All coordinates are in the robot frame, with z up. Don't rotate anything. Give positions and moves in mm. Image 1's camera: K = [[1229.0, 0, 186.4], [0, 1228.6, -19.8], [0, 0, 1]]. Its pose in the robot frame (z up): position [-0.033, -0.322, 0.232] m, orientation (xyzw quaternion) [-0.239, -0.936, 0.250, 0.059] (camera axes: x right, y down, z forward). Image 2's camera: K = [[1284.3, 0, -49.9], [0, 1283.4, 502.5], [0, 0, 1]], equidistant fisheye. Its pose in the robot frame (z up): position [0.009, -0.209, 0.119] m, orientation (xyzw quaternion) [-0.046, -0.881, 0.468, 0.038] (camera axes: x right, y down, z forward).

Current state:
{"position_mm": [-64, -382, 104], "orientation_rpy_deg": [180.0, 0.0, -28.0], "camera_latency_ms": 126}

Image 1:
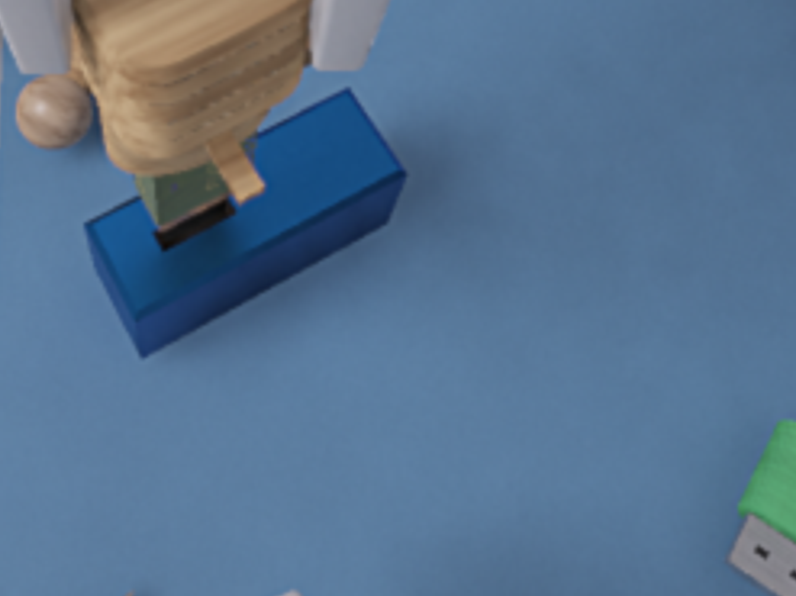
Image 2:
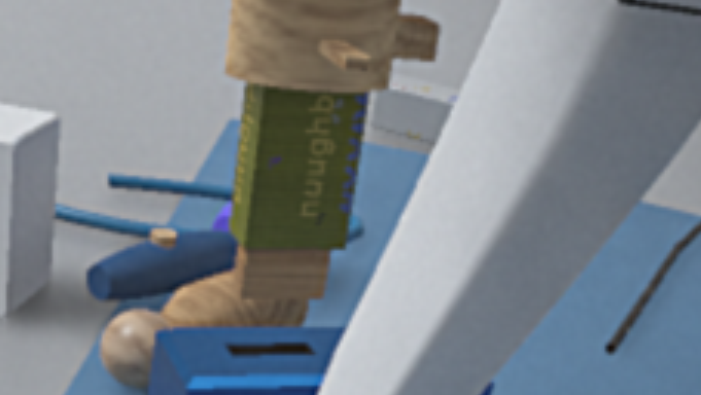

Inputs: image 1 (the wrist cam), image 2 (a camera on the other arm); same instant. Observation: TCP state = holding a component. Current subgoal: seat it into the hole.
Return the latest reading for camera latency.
126 ms
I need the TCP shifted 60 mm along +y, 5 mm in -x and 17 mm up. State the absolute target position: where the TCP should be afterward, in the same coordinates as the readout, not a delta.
[-69, -322, 121]
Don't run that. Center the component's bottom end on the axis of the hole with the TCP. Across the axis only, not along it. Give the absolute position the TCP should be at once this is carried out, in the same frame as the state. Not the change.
[-64, -382, 104]
